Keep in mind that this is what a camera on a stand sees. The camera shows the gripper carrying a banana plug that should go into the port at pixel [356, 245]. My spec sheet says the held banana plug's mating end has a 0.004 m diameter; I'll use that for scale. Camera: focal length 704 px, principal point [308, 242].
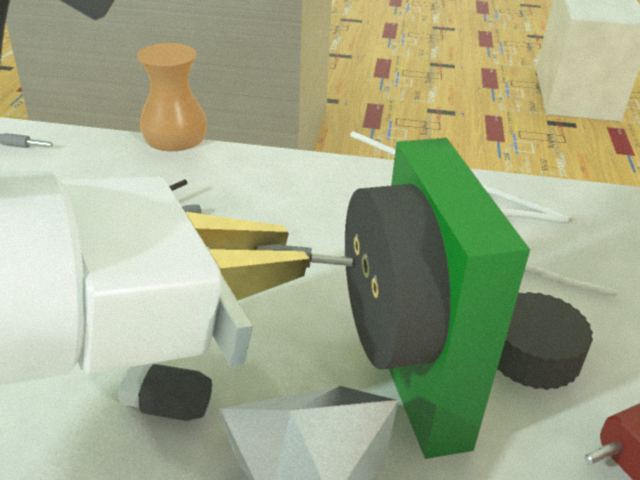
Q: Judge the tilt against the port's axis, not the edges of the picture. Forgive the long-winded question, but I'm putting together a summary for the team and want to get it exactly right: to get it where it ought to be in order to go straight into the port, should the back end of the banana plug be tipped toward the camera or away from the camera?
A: Toward
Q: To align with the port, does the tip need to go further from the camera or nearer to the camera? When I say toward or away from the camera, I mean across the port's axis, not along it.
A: nearer
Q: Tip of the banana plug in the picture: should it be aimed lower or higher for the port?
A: higher
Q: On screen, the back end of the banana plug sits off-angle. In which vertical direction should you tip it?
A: Down
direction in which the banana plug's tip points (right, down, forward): [0.99, 0.09, -0.06]
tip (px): [353, 261]
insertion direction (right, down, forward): [0.98, -0.10, 0.18]
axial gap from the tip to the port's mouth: 0.1 cm
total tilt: 18 degrees
